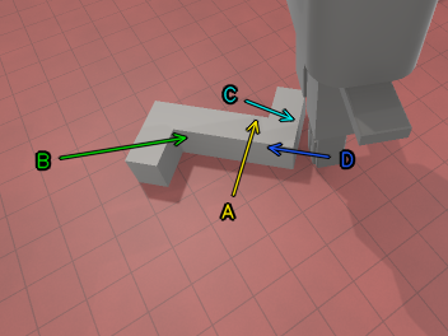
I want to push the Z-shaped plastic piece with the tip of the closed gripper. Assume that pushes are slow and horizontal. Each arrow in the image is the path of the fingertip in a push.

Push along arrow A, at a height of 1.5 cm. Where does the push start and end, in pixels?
From (233, 195) to (255, 121)

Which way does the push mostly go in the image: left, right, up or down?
up

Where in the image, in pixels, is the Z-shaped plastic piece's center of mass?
(224, 135)

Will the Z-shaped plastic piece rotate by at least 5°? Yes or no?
Yes
